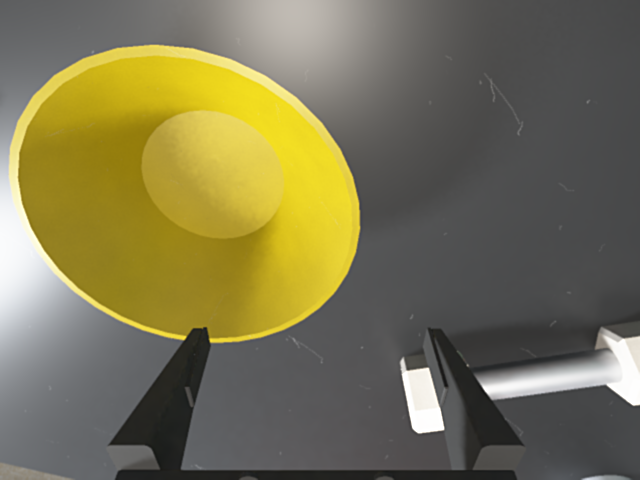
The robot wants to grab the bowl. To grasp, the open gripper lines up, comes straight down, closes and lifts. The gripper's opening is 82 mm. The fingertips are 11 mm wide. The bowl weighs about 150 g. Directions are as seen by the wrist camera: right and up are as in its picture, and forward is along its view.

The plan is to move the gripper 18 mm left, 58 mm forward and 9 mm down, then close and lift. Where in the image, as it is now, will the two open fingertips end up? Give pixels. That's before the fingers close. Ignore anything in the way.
(205, 326) and (362, 327)

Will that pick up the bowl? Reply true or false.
false

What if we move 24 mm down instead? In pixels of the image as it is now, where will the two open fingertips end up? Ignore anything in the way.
(209, 399) and (424, 400)

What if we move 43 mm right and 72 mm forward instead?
(321, 305) and (469, 306)

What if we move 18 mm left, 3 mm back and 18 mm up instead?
(158, 290) and (377, 291)

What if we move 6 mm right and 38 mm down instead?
(226, 436) and (441, 436)

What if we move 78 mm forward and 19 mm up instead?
(246, 270) and (389, 270)

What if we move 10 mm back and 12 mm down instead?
(201, 377) and (431, 378)
